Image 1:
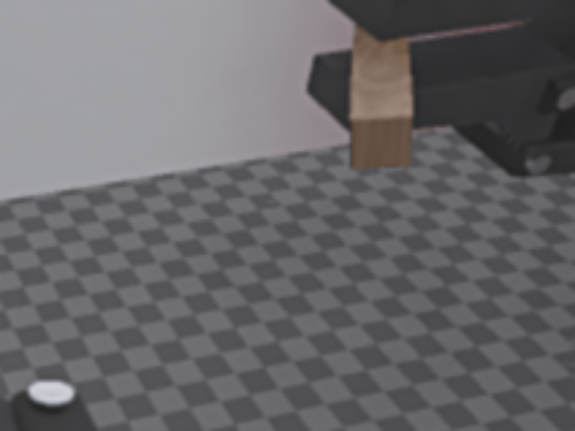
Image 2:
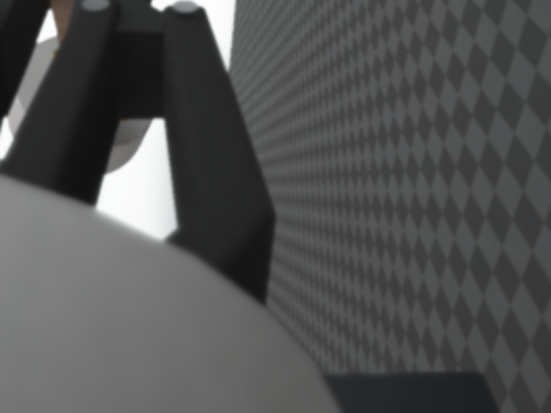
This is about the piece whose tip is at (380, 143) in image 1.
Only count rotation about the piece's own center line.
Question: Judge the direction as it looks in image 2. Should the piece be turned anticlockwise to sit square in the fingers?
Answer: Yes
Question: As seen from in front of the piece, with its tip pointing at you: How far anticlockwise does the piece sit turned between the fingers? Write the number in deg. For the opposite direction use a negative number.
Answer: 13
